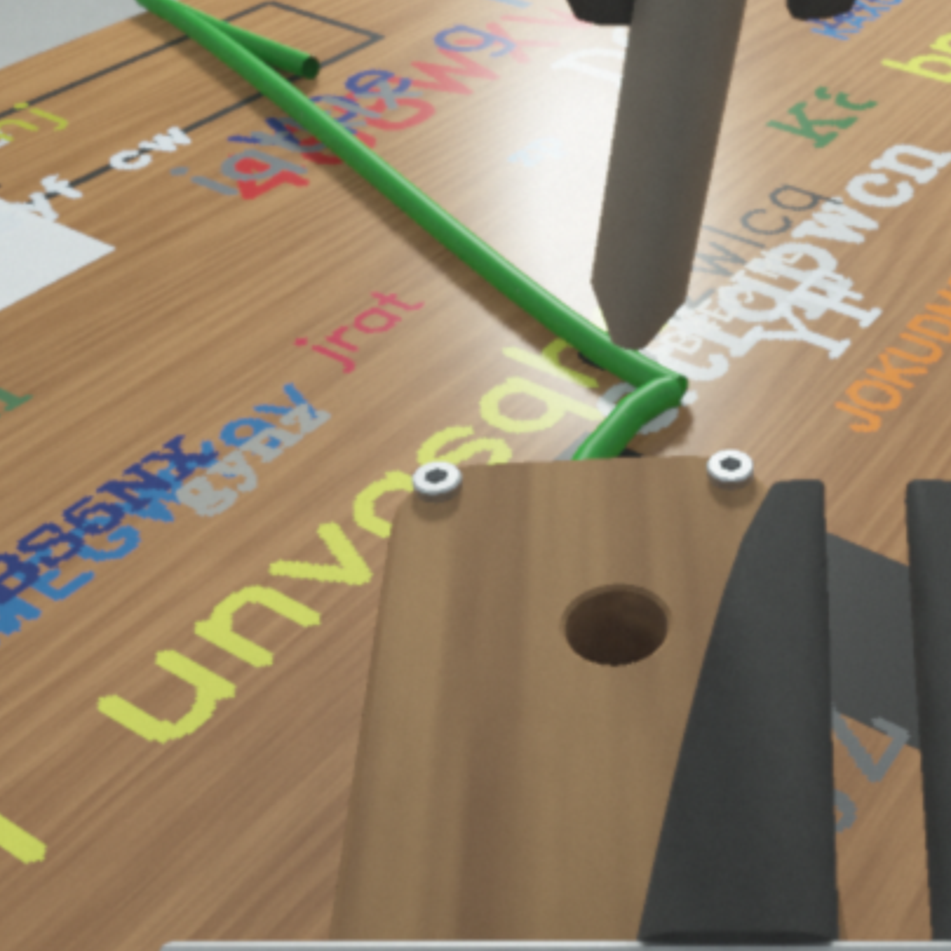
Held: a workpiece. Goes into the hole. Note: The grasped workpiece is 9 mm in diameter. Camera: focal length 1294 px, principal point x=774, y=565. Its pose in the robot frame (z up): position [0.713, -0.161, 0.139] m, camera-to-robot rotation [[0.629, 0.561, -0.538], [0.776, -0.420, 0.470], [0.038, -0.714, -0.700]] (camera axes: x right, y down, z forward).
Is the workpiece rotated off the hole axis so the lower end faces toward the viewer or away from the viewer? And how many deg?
toward, 6°

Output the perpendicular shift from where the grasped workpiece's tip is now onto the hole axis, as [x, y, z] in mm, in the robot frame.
[-0.8, -3.1, 0.0]

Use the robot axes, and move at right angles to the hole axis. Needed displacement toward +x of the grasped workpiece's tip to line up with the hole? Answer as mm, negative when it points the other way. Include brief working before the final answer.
Move to the right ≈ -3.0 mm, along [0.53, 0.85, 0.00]
Move away from the viewer ≈ -1.0 mm, along [-0.85, 0.53, 0.00]
x: -3.0 × 0.53 + -1.0 × -0.85 = -0.7 mm
So: -0.7

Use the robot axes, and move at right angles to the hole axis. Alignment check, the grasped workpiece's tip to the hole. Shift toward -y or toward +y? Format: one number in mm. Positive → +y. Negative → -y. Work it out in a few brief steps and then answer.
Move to the right ≈ -3.0 mm, along [0.53, 0.85, 0.00]
Move away from the viewer ≈ -1.0 mm, along [-0.85, 0.53, 0.00]
y: -3.0 × 0.85 + -1.0 × 0.53 = -3.1 mm
So: -3.1

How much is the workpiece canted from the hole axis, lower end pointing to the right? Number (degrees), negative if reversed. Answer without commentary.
-11

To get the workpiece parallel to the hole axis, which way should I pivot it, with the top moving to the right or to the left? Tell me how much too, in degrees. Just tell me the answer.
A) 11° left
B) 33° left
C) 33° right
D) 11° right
A

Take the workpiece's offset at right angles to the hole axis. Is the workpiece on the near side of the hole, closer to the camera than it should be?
No

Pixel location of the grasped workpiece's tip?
x=629, y=340

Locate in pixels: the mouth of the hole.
x=616, y=624

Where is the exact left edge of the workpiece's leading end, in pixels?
x=609, y=337

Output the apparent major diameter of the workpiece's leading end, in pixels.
40 px

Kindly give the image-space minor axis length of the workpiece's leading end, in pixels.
19 px

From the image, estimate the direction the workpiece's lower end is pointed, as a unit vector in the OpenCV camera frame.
[-0.22, 0.78, 0.59]

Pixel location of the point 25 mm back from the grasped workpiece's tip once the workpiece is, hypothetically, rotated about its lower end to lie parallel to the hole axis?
x=616, y=80

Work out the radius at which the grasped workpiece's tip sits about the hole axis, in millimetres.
3.2 mm
